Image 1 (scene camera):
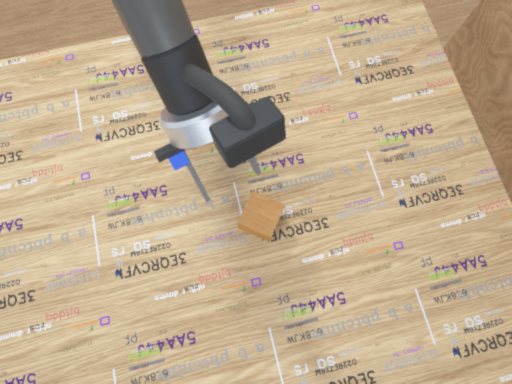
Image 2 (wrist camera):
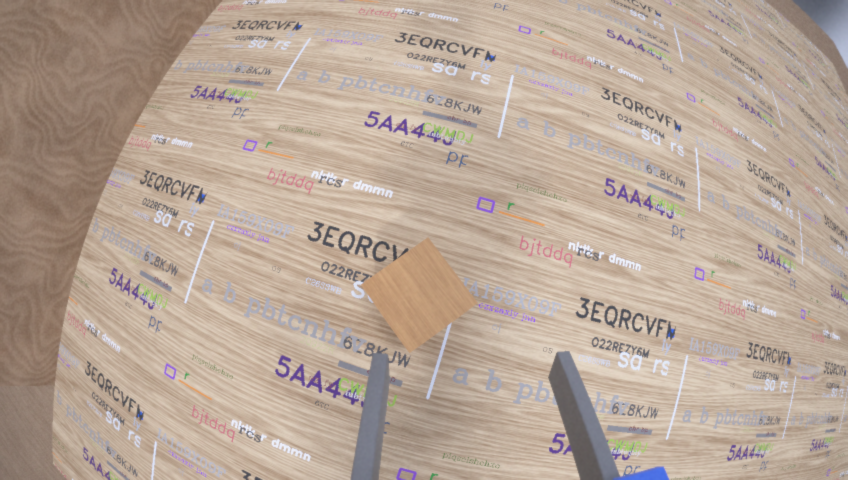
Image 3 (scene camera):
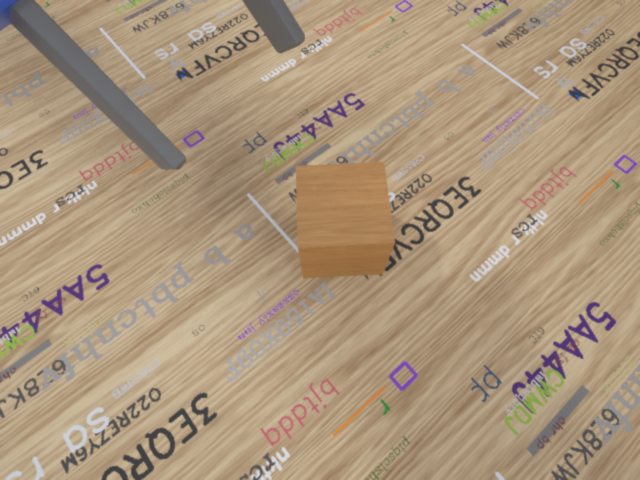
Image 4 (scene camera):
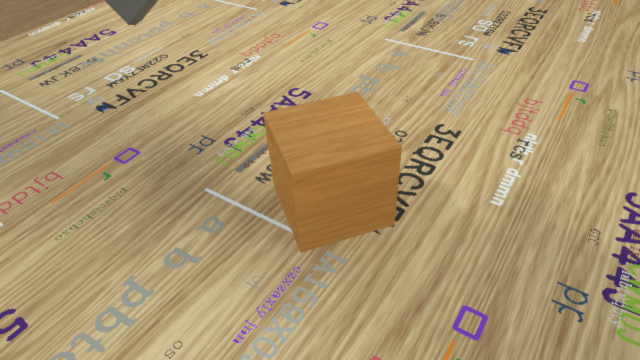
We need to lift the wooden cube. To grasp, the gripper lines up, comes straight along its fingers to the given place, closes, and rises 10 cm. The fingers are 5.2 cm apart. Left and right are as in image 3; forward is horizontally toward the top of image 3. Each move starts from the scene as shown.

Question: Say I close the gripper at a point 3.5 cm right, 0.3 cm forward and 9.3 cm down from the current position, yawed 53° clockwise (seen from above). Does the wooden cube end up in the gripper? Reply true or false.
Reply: true

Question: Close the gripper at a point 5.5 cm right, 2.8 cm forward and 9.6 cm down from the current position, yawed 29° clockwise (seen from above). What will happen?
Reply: A finger hits the wooden cube on the way in.

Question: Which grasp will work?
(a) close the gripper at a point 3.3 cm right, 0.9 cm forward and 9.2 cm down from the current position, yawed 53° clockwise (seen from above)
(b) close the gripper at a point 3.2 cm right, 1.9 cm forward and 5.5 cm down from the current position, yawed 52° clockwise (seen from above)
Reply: (a)

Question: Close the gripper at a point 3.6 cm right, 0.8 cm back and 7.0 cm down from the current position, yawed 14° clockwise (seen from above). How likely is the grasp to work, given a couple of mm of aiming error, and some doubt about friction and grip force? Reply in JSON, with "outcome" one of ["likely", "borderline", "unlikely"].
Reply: {"outcome": "unlikely"}

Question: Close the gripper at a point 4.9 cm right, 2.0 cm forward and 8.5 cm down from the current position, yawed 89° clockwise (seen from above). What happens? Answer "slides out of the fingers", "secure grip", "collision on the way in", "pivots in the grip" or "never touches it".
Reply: slides out of the fingers

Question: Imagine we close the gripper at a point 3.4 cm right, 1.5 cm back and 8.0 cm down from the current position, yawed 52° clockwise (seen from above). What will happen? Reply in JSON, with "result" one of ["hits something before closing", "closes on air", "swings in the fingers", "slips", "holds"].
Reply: {"result": "holds"}

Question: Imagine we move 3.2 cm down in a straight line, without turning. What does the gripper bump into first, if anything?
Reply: Nothing

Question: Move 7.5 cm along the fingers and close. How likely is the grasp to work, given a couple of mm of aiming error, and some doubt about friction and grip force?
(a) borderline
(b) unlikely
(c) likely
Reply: b

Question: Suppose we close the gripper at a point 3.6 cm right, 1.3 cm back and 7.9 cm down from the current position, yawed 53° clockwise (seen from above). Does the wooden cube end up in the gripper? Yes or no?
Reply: Yes

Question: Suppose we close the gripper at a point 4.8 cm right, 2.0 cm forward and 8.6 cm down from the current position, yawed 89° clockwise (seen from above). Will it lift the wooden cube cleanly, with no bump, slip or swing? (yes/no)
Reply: no
